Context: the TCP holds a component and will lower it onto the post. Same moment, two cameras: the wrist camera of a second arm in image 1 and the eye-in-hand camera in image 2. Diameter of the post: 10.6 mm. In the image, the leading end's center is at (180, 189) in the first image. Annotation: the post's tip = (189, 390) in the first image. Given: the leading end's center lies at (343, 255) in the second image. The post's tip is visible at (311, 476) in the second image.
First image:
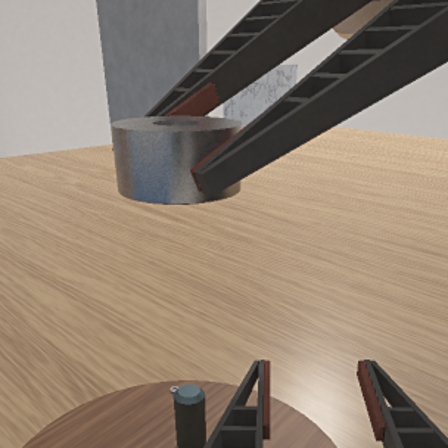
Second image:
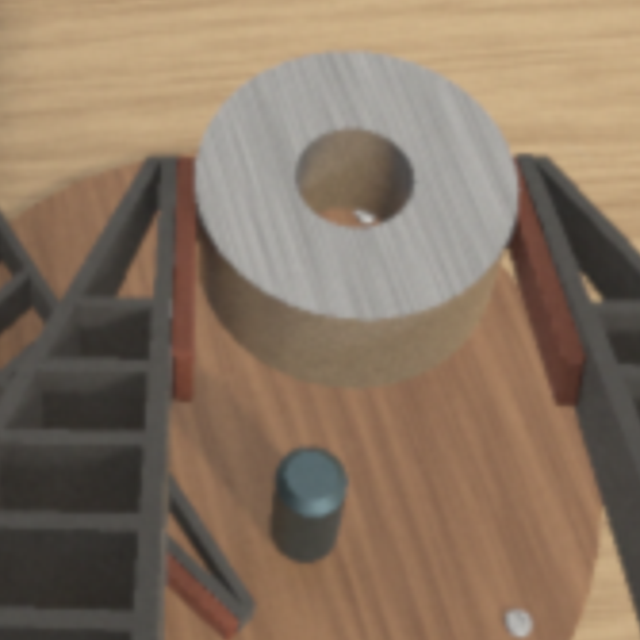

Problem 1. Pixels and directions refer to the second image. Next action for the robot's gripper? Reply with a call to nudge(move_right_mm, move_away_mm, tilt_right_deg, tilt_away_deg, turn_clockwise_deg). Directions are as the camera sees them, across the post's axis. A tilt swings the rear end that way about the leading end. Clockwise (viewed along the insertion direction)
nudge(0.1, 0.3, 0, 0, 0)

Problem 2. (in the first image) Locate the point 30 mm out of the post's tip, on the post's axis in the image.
(185, 309)

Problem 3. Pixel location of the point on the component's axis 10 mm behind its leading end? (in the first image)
(178, 147)

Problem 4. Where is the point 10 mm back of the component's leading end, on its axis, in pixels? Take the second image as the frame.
(350, 206)

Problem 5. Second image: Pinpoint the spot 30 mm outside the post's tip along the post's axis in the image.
(324, 388)

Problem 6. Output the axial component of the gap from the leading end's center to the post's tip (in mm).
65

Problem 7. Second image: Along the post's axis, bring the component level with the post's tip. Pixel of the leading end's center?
(311, 478)

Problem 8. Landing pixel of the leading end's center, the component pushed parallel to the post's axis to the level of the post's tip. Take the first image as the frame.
(189, 390)
